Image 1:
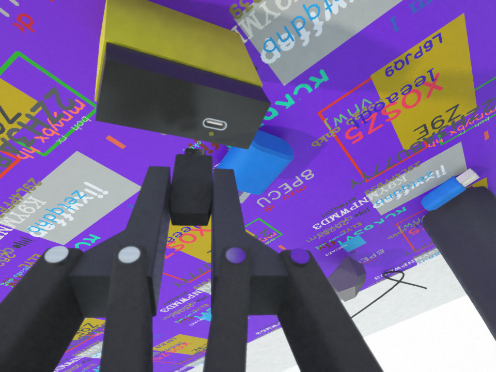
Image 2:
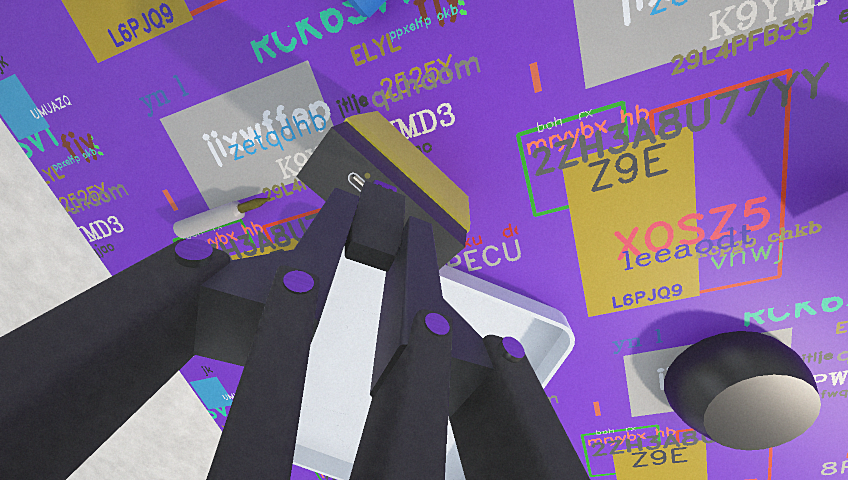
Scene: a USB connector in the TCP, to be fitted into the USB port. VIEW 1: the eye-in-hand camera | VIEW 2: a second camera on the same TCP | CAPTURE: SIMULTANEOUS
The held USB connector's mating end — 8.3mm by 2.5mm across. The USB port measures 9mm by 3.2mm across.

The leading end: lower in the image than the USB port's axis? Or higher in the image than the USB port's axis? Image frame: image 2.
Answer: Higher
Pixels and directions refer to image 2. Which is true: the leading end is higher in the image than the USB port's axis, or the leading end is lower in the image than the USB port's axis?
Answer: Higher
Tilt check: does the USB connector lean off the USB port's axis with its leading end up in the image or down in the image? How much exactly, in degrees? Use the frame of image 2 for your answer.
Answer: 8° up
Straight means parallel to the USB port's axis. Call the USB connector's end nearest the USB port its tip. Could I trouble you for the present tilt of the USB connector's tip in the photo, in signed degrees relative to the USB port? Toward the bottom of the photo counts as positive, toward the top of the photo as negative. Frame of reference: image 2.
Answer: -8°
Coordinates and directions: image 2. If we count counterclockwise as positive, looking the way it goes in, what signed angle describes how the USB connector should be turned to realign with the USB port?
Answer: -17°
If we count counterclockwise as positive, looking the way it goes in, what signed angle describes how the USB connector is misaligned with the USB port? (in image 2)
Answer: 17°
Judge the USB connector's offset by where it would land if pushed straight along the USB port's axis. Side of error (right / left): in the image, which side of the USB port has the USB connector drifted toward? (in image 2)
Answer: Right
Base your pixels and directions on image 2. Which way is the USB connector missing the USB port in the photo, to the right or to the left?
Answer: It's missing it to the right.
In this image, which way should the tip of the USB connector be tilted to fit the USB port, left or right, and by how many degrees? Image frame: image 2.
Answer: Right, 9 degrees
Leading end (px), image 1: (195, 150)
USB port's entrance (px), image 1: (215, 124)
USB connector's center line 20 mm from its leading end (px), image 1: (192, 183)
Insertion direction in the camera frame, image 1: [-0.26, -0.68, 0.68]
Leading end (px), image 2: (384, 186)
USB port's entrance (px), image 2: (360, 184)
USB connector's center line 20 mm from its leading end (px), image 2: (378, 218)
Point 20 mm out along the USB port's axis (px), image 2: (339, 204)
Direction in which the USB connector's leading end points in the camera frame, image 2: [0.00, -0.57, 0.82]
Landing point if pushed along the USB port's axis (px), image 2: (390, 179)
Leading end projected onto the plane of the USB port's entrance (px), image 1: (192, 139)
